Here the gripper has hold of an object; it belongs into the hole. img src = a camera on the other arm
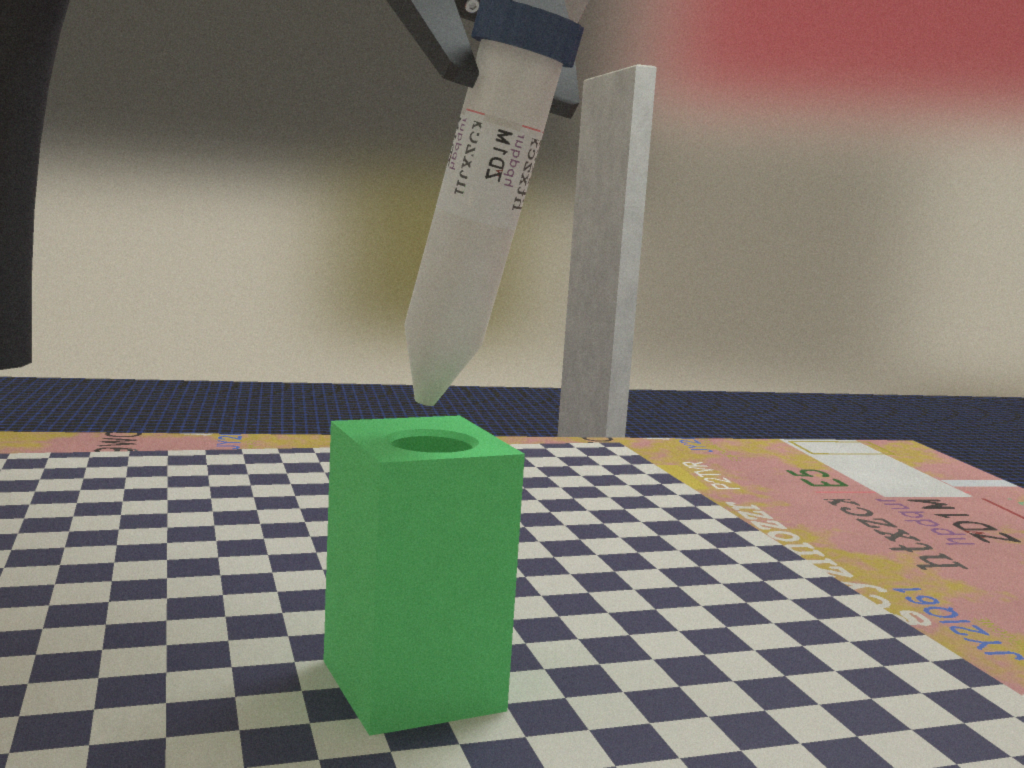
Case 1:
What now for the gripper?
Tilt the object's top 12° left and 3° away from the camera, pivoting on its tip. Shift the object 2.4 mm right and 6.8 mm towards the camera. Then slide it straight in.
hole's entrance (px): (431, 440)
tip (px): (424, 402)
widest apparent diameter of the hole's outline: 82 px
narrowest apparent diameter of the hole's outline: 20 px
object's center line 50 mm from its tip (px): (474, 222)
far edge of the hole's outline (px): (432, 430)
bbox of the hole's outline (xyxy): [390, 430, 472, 451]
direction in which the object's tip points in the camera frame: [-0.28, 0.94, 0.22]
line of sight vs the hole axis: 76°
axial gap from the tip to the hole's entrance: 8.7 mm
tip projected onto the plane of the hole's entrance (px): (422, 433)
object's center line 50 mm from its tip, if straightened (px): (433, 214)
